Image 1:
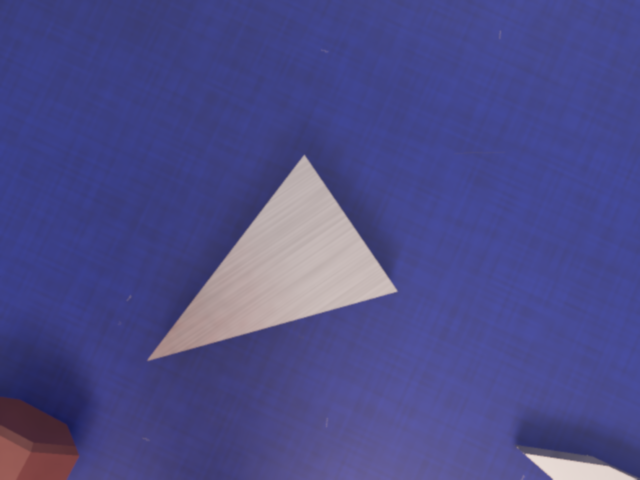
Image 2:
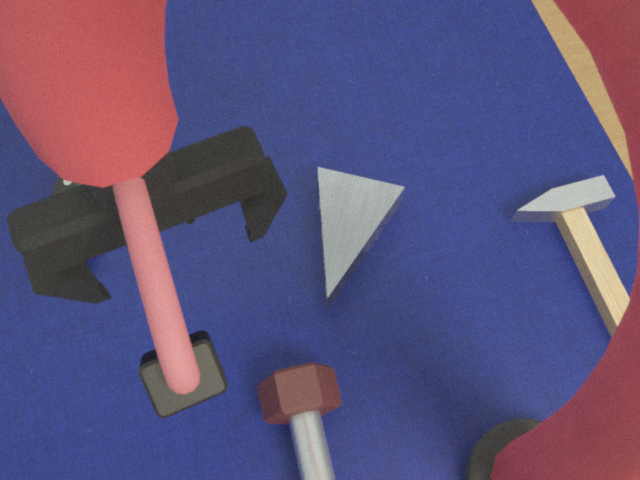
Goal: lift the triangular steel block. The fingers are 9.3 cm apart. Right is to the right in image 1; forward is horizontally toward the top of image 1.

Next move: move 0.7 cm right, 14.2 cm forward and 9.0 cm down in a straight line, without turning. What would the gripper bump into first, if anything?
Nothing
